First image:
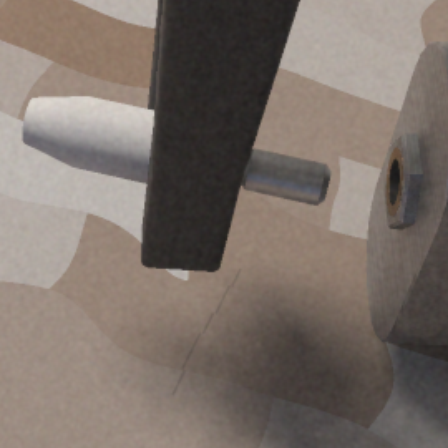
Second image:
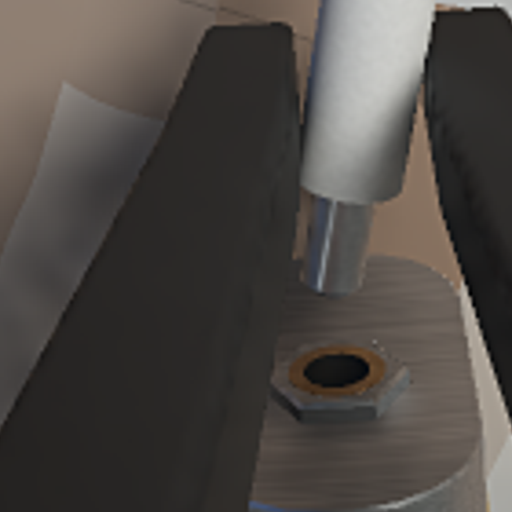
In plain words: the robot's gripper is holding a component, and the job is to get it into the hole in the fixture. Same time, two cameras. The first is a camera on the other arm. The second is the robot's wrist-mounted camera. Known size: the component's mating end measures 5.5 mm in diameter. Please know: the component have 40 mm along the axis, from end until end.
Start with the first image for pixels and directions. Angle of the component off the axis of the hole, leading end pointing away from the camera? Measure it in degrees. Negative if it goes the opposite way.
-7.4
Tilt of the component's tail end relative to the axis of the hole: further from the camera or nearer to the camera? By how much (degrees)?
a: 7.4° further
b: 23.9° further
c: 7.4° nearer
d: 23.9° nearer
a
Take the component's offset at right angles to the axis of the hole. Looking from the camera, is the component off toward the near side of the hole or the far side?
Far side
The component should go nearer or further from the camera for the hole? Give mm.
Nearer, 1.0 mm.
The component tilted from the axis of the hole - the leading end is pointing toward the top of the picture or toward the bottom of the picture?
down
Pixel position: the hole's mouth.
(394, 182)
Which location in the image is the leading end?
(327, 186)
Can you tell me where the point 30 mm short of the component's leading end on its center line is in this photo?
(100, 136)
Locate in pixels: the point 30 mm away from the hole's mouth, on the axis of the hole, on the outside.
(156, 171)
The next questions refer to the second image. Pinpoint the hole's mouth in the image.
(336, 370)
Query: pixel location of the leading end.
(329, 286)
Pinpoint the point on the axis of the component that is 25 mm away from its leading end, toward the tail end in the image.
(373, 30)
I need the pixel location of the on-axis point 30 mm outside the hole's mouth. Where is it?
(311, 67)
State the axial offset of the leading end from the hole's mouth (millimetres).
8.2 mm
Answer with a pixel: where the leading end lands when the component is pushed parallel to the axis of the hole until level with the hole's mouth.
(336, 362)
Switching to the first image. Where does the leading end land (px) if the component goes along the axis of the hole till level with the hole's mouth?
(392, 189)
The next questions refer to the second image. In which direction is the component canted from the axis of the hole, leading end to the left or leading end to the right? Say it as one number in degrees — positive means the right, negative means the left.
-12.4
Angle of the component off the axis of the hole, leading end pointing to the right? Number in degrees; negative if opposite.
-12.4
